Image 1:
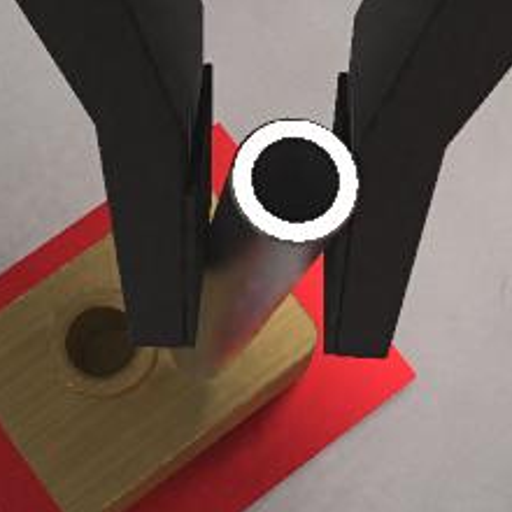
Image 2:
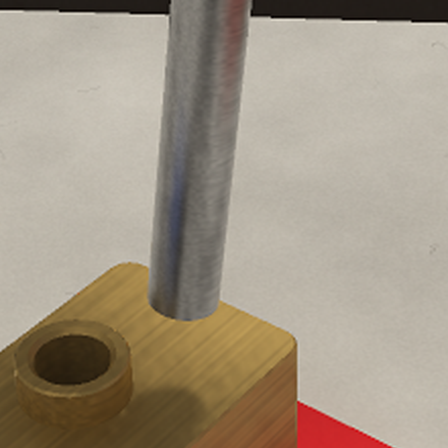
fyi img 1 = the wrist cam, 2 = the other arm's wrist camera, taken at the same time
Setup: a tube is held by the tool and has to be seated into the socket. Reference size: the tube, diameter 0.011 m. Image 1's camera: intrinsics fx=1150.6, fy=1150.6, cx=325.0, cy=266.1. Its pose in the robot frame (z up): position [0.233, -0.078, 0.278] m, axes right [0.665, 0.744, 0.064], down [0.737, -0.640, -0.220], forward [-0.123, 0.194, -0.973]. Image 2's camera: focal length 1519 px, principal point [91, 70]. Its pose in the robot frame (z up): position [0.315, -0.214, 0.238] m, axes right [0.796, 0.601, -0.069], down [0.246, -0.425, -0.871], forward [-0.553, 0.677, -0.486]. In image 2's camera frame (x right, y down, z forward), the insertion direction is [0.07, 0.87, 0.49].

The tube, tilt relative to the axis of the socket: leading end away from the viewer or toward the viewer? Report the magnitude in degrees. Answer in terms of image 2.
toward, 1°
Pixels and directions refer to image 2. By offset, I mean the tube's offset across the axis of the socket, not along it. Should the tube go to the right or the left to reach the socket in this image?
The left
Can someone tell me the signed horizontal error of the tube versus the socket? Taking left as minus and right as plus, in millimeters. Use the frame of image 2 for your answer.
+18 mm
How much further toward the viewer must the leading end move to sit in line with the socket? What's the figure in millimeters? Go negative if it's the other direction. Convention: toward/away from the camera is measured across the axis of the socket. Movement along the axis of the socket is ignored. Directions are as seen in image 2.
1
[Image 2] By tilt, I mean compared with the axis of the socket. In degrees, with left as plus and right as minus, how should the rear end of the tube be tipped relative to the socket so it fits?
+7°
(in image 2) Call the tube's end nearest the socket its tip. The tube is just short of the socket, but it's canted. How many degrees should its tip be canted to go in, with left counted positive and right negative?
-7°
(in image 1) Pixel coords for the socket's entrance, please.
[101, 340]
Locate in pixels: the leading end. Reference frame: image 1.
[204, 345]
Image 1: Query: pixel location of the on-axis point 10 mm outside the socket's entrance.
[93, 330]
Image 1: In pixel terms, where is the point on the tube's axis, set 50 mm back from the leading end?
[239, 282]
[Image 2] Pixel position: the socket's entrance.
[71, 355]
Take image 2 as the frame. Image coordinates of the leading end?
[182, 298]
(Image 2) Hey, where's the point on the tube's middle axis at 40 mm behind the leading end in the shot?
[205, 65]
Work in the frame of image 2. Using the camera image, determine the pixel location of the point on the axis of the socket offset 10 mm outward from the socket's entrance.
[66, 303]
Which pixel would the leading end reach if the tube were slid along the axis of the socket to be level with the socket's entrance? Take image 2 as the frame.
[185, 343]
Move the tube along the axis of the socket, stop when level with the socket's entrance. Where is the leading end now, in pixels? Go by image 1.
[206, 353]
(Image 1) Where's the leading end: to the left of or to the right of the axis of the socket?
right
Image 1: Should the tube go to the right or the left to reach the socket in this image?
The left
